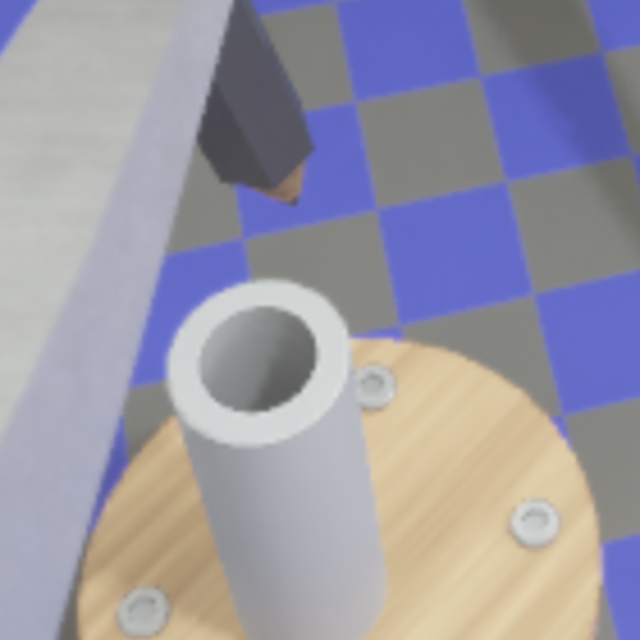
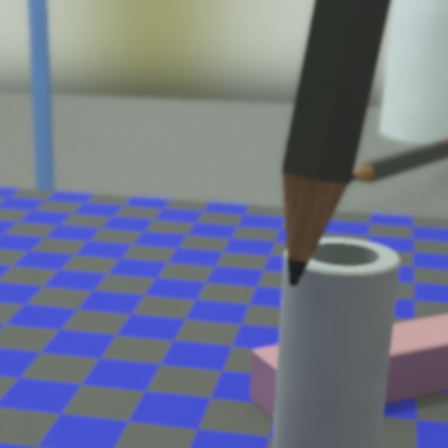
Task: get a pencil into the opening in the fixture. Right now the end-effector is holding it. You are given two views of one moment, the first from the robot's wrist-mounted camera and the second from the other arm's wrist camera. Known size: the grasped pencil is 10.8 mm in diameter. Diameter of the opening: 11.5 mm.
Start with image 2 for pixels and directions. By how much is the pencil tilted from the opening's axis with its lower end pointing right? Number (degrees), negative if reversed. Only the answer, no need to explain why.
-8

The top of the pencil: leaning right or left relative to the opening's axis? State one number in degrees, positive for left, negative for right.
-8

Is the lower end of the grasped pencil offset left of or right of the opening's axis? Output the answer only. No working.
Left

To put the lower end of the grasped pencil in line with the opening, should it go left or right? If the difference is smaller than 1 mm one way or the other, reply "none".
Right

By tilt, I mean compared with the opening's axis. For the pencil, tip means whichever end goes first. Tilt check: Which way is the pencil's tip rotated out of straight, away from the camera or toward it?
The tip is rotated 6° toward the camera.

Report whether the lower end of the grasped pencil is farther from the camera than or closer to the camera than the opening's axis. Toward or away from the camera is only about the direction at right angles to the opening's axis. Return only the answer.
Closer

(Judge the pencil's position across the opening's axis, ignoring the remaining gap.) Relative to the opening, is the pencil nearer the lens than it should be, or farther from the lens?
Nearer

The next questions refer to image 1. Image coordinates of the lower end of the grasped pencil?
(293, 201)

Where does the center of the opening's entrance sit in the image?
(258, 358)

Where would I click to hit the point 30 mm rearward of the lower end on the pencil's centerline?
(228, 81)

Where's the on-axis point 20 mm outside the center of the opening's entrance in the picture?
(236, 261)

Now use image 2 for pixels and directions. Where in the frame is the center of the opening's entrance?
(342, 254)

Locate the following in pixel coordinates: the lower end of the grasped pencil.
(292, 285)

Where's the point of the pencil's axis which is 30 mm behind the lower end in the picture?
(338, 65)

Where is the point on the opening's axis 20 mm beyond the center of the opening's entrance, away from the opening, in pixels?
(353, 123)

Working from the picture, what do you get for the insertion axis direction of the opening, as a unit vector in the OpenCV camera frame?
[-0.02, 0.91, 0.41]

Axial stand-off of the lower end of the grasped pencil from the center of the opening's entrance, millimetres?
0.2 mm

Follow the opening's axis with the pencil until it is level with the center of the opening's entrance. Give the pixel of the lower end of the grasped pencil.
(292, 286)

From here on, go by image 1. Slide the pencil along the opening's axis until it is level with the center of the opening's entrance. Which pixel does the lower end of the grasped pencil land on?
(293, 202)
